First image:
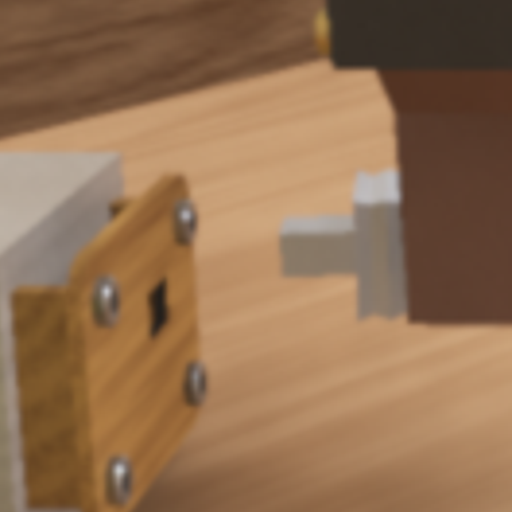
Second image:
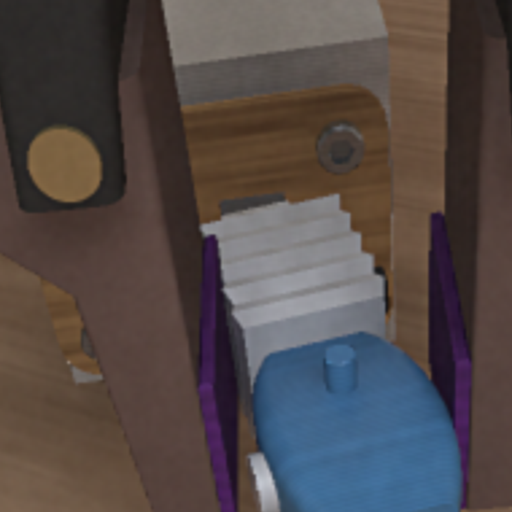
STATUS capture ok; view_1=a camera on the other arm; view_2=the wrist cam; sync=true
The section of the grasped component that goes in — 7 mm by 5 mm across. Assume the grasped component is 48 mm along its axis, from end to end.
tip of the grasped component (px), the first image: [282, 247]
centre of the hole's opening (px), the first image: [158, 308]
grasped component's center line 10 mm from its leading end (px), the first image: [371, 244]
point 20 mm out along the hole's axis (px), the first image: [331, 309]
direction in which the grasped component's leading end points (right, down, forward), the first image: [-1.00, 0.03, -0.02]
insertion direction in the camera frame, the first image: [-0.99, 0.01, 0.14]
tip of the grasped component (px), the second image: [257, 230]
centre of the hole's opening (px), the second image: [254, 219]
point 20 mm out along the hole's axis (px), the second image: [266, 321]
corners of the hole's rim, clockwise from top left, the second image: [219, 200], [284, 191], [288, 237], [225, 245]
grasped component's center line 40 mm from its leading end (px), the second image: [367, 482]
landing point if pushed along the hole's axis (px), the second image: [248, 157]
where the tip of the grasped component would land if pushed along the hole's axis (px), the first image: [154, 247]
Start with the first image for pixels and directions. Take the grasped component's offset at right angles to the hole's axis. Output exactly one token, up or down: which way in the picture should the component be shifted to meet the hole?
down
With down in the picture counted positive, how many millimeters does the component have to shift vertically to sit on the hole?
7 mm
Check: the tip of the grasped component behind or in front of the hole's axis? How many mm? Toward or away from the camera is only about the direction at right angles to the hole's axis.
in front, 2 mm
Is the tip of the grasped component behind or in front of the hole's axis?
in front
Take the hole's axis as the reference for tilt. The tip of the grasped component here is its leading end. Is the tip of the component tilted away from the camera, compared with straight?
No
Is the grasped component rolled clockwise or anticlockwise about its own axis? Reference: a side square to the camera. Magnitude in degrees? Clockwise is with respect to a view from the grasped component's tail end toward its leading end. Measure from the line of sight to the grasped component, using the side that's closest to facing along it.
Hard to tell from this view: probably between 5° clockwise and 24° anticlockwise. A closer look or another angle would help.
